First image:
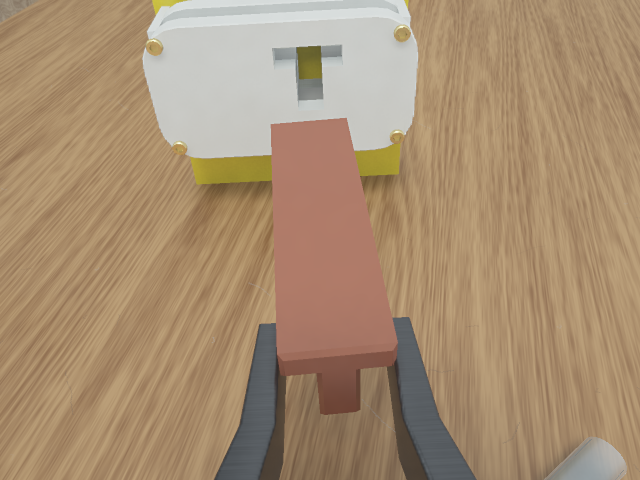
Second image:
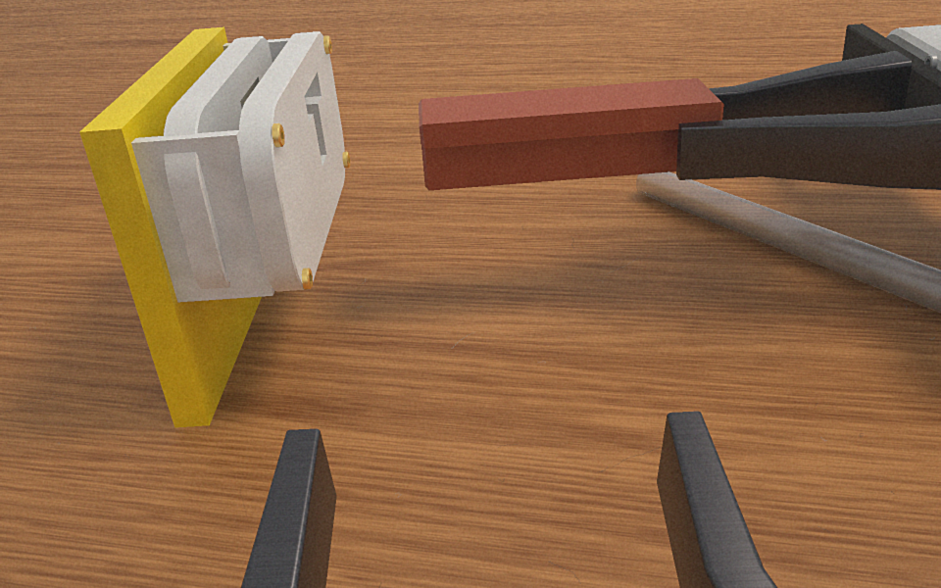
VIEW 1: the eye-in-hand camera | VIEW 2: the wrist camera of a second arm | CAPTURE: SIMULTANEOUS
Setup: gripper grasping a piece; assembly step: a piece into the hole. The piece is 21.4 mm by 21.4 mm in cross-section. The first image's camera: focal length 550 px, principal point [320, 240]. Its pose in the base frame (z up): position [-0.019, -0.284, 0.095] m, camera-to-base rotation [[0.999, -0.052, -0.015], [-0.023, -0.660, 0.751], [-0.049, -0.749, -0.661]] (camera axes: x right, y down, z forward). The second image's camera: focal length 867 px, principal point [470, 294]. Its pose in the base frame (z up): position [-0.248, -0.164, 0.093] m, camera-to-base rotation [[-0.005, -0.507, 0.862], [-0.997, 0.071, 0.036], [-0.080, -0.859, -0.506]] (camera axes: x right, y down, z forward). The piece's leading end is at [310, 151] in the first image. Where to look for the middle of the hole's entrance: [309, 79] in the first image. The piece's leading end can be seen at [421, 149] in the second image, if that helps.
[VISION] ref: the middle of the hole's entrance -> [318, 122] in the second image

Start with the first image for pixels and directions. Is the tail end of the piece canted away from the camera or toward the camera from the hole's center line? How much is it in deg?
Away, 1°
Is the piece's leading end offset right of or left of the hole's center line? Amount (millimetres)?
Right, 0.3 mm
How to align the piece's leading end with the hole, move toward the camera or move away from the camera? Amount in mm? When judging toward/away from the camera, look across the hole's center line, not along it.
Toward, 9.6 mm
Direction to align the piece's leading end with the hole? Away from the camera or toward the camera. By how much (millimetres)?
Toward, 9.6 mm
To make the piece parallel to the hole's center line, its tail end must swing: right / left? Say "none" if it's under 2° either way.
Left
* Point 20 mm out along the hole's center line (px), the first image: [309, 109]
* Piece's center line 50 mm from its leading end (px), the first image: [325, 272]
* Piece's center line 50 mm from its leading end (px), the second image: [602, 135]
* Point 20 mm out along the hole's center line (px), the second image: [391, 117]
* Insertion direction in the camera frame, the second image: [-1.00, 0.07, 0.04]
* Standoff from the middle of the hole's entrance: 27.2 mm
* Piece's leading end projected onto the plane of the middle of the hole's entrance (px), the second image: [323, 156]
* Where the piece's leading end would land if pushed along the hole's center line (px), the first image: [310, 106]
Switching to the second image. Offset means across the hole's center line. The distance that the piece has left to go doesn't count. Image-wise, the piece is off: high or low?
Low
